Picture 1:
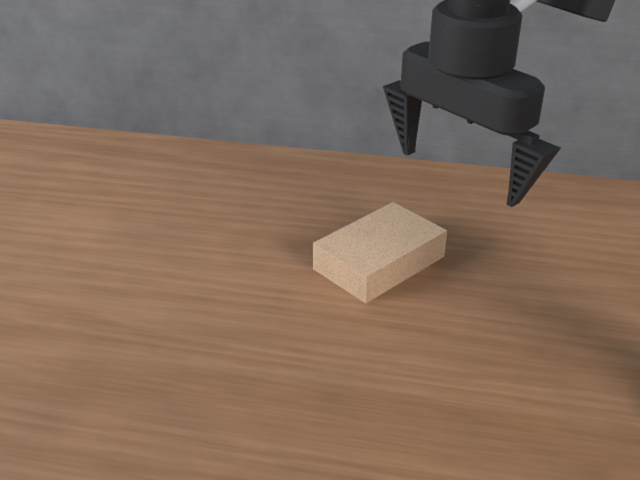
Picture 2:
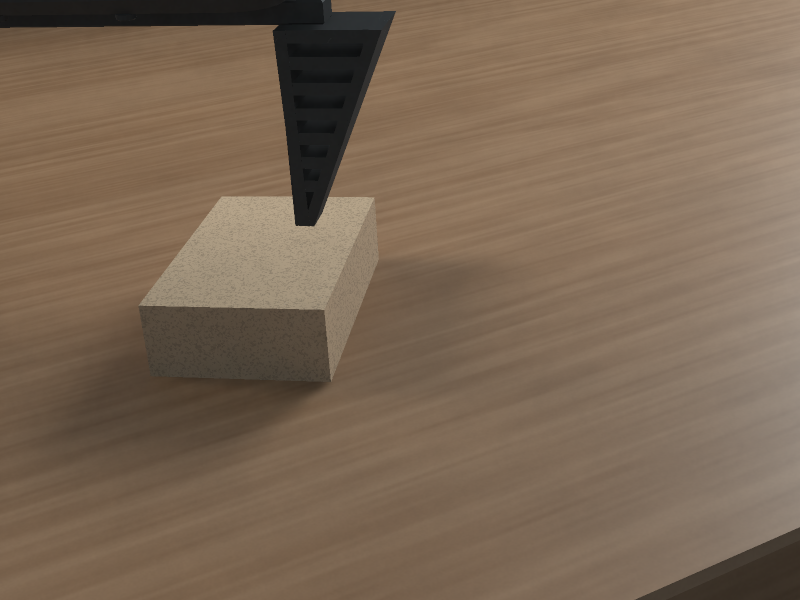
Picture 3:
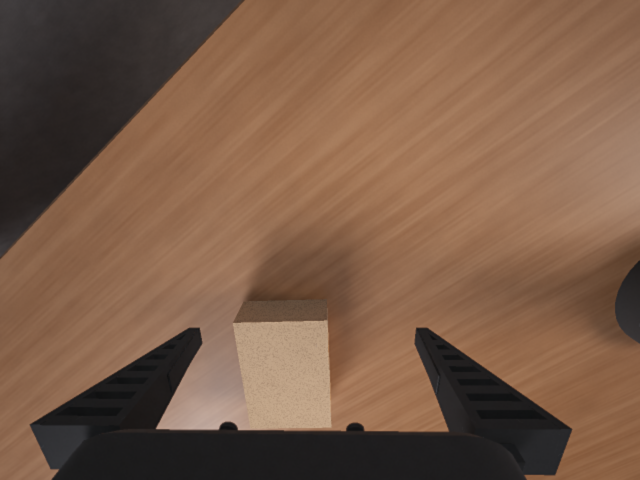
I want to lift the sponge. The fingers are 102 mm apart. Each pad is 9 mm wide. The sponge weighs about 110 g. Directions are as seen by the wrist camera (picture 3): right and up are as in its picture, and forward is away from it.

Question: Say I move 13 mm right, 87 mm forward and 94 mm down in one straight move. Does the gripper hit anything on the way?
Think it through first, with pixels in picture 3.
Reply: Path of the gripper's tip: (307, 335) to (329, 419)
Height above the table: 64 mm to 12 mm
After 97 mm, a finger hits the sponge at (251, 400).
Answer: Yes
